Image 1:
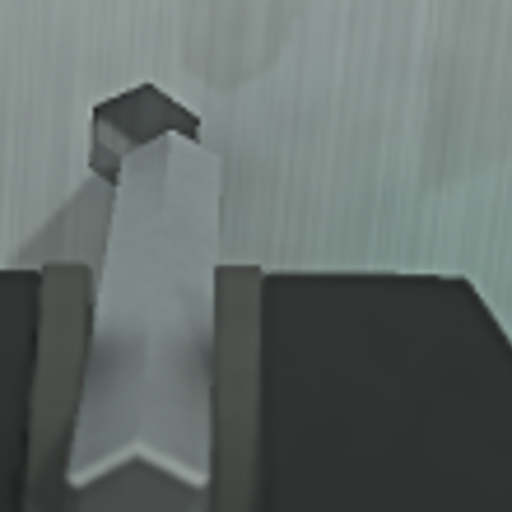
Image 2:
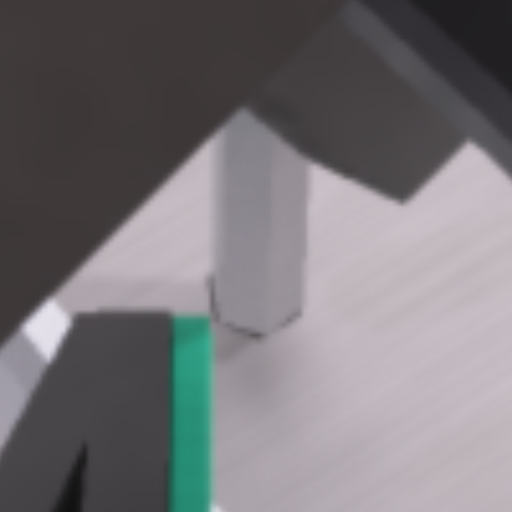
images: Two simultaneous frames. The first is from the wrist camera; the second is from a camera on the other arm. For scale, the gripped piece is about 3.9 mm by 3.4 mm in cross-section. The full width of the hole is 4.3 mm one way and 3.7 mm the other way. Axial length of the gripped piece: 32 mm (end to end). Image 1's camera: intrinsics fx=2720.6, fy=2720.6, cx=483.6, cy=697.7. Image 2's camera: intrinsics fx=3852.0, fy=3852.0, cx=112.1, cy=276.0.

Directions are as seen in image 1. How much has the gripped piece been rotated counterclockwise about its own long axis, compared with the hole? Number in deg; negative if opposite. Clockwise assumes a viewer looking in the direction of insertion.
6
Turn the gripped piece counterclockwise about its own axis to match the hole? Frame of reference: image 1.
no
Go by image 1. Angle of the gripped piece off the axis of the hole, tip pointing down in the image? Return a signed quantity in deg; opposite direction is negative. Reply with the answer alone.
-1
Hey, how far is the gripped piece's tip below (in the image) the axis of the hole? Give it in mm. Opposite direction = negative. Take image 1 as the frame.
0.9
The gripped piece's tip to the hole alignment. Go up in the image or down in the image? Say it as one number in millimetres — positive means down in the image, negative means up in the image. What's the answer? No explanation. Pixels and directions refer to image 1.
-0.9
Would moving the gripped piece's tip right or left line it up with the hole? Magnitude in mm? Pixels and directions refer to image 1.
1.0 mm left
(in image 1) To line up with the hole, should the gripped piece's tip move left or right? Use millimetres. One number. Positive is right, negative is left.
-1.0
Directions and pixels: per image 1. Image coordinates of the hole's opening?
[143, 143]
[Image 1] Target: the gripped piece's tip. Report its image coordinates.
[172, 183]
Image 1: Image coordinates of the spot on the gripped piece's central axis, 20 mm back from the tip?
[154, 360]
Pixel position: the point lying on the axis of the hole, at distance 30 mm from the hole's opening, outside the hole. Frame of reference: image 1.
[99, 401]
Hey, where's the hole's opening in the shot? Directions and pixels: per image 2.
[255, 295]
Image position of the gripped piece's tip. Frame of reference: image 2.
[257, 296]
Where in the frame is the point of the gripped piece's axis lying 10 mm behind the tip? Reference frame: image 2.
[260, 169]
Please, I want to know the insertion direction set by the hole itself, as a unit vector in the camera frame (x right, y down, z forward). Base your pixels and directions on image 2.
[0.01, 0.50, 0.87]
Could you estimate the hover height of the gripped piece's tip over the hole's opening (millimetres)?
2.3
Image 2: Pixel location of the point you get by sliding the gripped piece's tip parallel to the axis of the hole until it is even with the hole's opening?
[256, 324]
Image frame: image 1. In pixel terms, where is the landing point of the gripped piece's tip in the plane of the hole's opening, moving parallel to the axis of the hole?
[174, 168]
